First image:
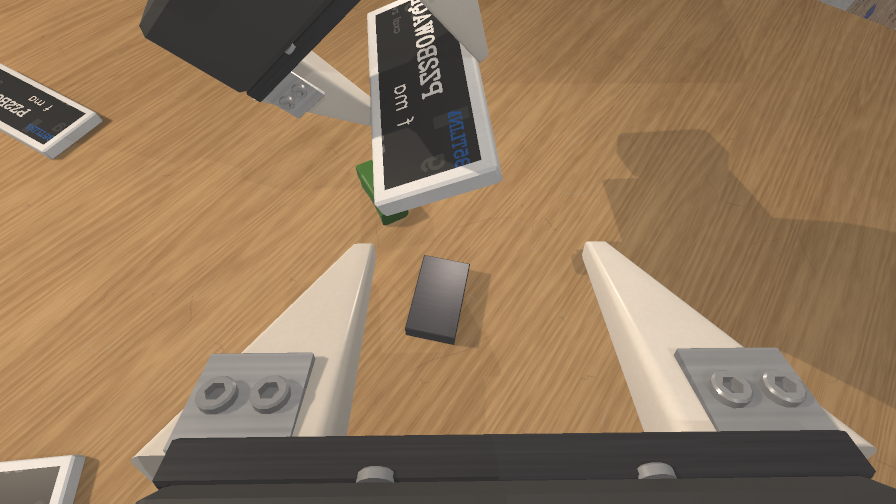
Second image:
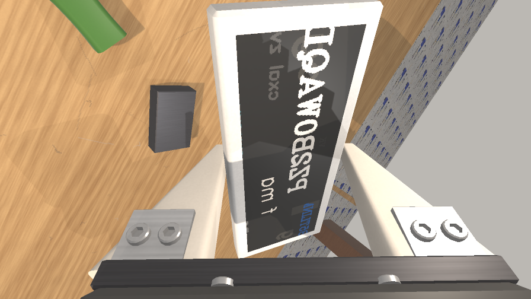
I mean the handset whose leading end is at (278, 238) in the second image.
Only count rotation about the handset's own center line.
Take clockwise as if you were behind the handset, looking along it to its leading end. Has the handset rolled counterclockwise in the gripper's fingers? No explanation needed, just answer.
Yes
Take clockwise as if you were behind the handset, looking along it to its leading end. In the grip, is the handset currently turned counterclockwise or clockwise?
Counterclockwise
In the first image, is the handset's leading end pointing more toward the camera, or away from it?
Toward
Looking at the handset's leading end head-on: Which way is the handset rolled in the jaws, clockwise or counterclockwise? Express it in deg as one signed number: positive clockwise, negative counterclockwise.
+19
